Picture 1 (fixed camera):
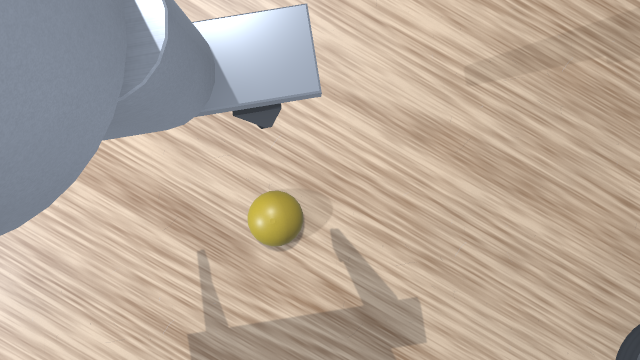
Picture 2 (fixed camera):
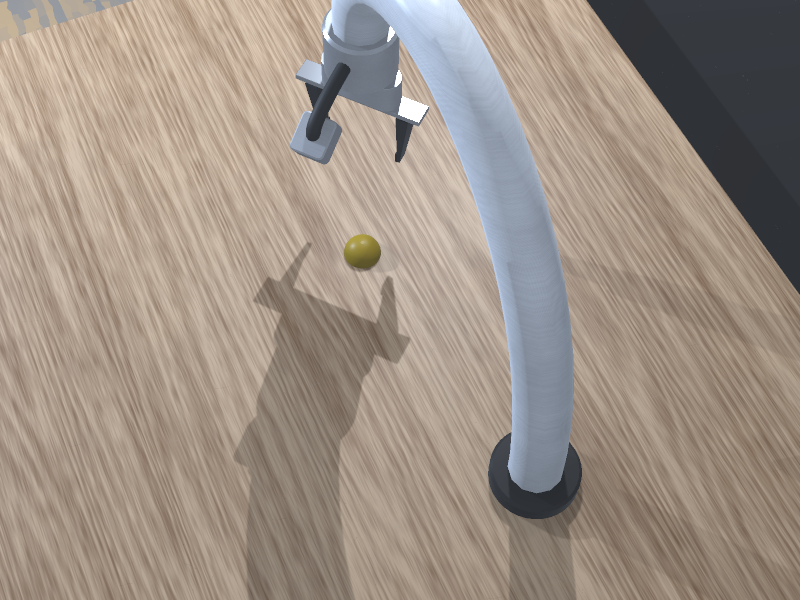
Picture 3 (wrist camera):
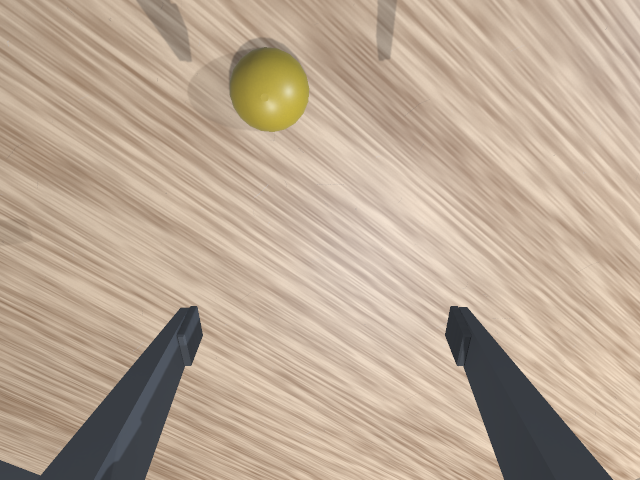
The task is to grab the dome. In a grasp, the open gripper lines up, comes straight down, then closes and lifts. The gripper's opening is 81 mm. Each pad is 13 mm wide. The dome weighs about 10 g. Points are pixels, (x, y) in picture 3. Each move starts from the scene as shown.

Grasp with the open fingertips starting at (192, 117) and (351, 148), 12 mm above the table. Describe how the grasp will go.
It slips out as the fingers close.

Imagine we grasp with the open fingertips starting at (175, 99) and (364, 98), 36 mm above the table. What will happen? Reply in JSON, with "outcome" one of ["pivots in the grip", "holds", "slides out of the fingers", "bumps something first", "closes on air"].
{"outcome": "closes on air"}
